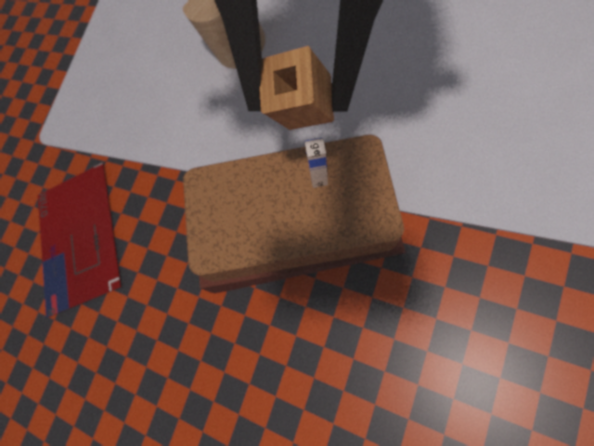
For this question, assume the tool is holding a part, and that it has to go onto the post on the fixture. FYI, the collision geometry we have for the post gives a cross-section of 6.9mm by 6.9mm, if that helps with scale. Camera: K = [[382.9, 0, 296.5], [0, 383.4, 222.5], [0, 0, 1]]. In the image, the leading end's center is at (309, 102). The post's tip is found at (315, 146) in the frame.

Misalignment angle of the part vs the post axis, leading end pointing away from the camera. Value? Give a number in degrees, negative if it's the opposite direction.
14

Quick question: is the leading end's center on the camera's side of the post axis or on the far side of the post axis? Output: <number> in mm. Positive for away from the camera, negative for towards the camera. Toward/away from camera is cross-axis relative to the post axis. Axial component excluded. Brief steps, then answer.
Leading end at (309, 102), post at (315, 146)
Gap along the axis ≈ 20.0 mm
Pushed straight on, it lands at (313, 133)
Its miss has a component of 13.3 px away from the camera
Scale that way ≈ 2.3 px/mm
Offset = 13.3 / 2.3 = 5.8 mm
So: 5.8

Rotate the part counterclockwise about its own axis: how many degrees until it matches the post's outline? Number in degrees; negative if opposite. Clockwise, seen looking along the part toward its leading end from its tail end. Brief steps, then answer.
Across its leading end, its midline runs from (287, 107) to (332, 97)
Matched to the post, that would run from (287, 110) to (332, 93)
So it's rolled about 9° clockwise
So: 9
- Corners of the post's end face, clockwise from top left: (304, 140), (322, 137), (325, 153), (307, 156)
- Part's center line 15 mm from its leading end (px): (291, 86)
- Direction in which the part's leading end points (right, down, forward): [0.38, 0.03, 0.92]
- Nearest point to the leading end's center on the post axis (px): (311, 117)
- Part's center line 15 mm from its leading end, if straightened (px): (305, 72)
